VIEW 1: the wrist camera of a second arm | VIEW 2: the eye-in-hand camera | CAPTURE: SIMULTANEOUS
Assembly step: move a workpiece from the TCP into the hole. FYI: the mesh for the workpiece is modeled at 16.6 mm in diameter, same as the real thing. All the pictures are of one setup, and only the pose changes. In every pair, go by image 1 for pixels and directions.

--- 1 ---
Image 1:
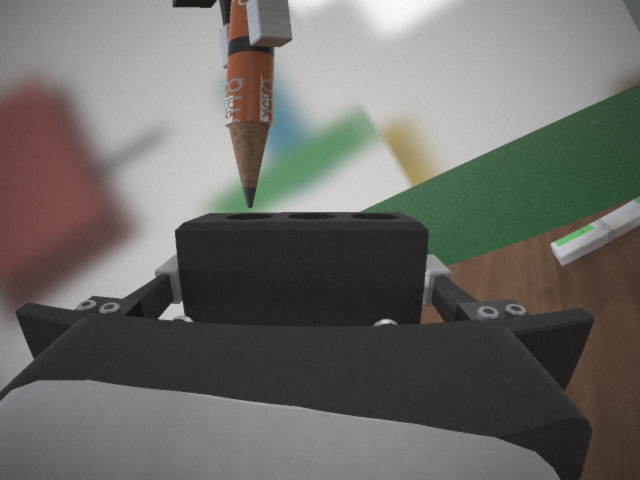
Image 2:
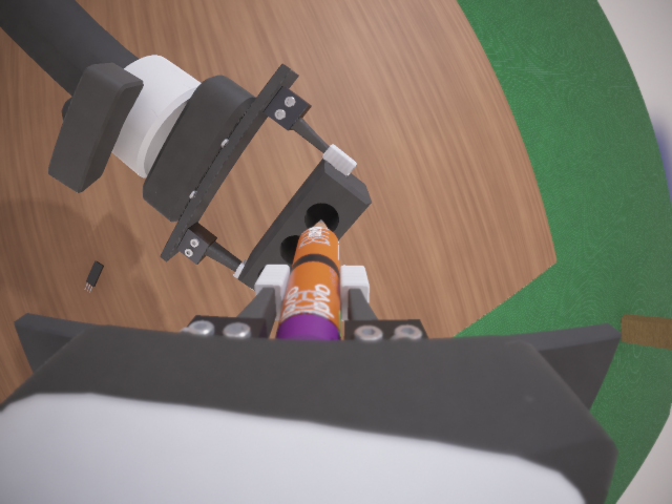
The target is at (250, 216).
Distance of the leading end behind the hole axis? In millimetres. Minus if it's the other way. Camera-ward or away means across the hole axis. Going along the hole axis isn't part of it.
-0.1
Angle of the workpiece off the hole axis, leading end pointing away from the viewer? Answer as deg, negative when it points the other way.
0
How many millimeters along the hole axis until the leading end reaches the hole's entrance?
3.0 mm

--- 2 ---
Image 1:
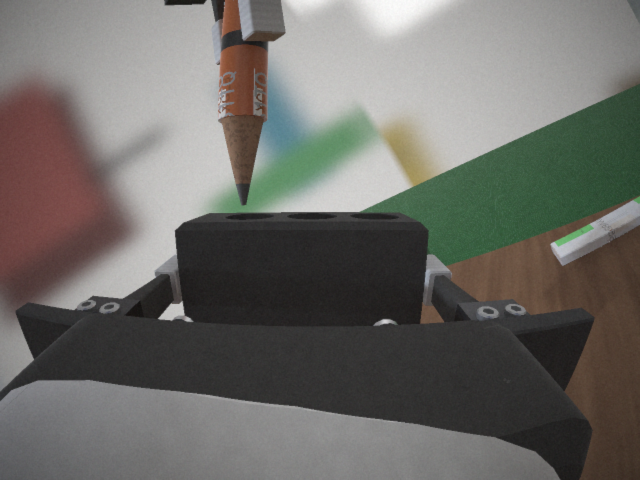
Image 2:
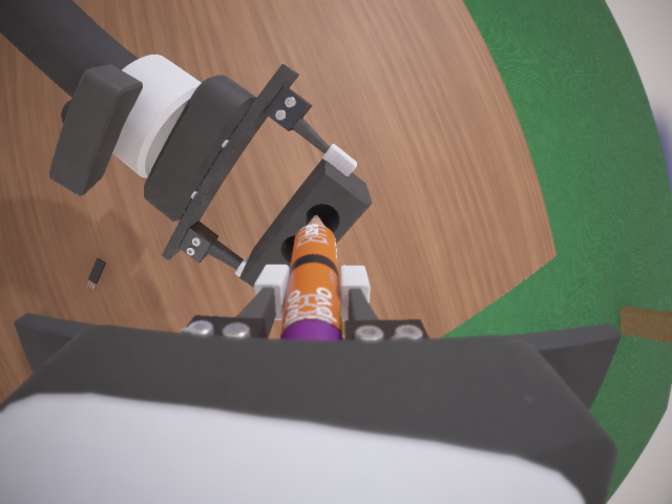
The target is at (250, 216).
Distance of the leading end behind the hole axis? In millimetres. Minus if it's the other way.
-4.1
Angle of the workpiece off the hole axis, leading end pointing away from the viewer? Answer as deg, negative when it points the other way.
-2
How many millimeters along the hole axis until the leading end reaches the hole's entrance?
4.3 mm

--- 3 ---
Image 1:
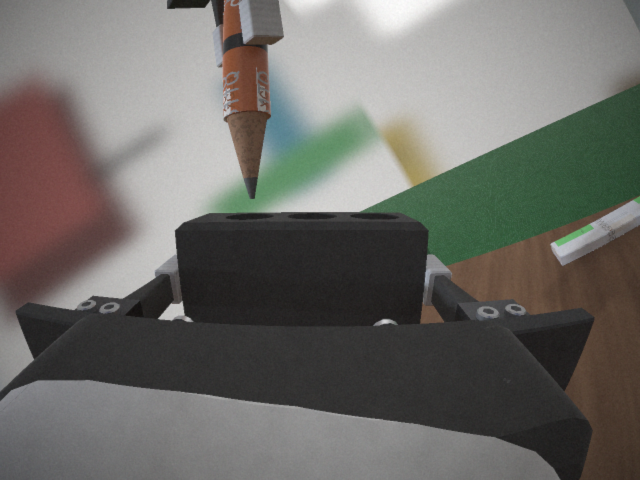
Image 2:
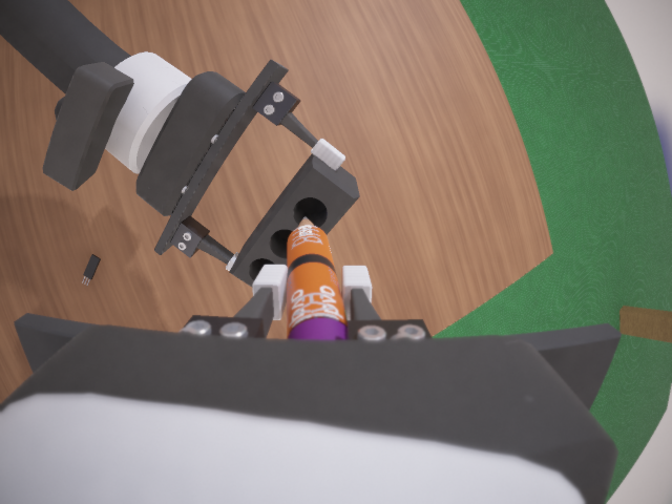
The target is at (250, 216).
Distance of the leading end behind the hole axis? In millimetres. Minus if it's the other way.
-1.8
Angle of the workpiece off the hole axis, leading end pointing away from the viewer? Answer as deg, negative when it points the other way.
-6
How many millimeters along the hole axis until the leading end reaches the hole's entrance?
6.2 mm

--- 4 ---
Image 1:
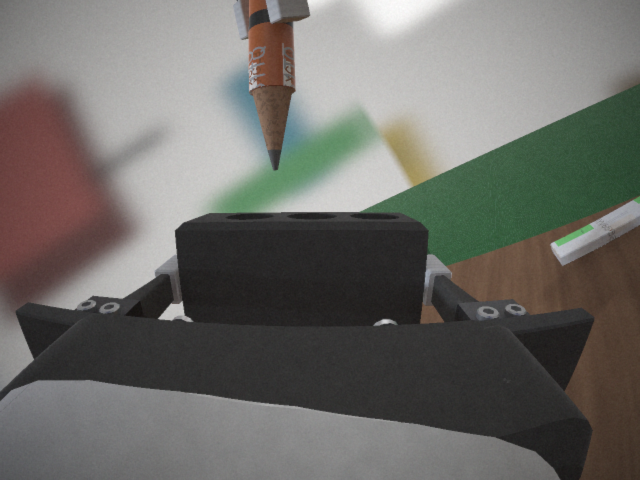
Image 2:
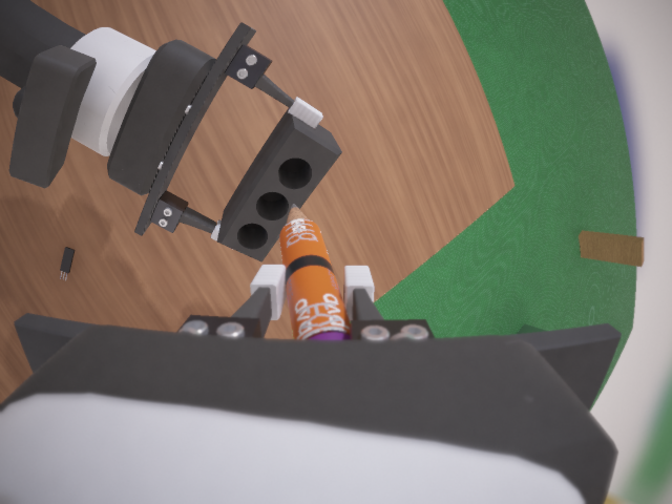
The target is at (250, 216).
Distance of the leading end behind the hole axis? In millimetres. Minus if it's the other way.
+2.0
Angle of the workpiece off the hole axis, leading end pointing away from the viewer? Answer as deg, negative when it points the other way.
-1
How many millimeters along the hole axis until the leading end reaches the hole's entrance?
15.8 mm

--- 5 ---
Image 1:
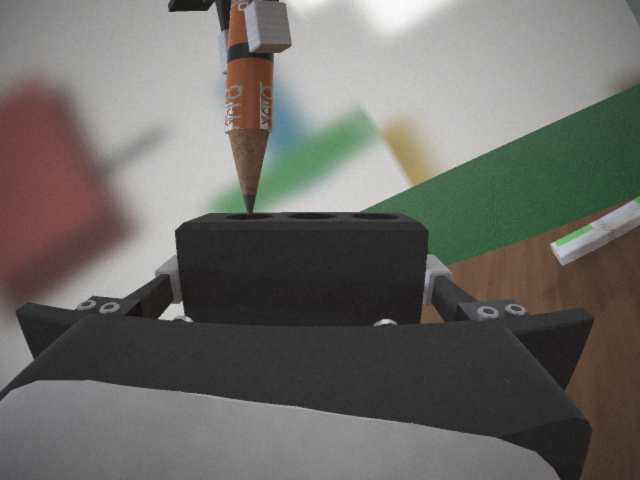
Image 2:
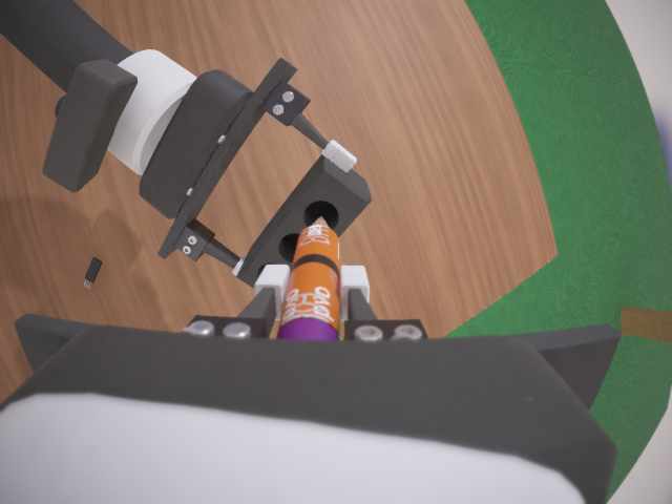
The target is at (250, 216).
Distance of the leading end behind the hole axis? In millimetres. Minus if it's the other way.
0.0
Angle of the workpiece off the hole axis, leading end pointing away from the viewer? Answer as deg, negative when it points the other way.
0
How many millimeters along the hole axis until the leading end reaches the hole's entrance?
0.6 mm
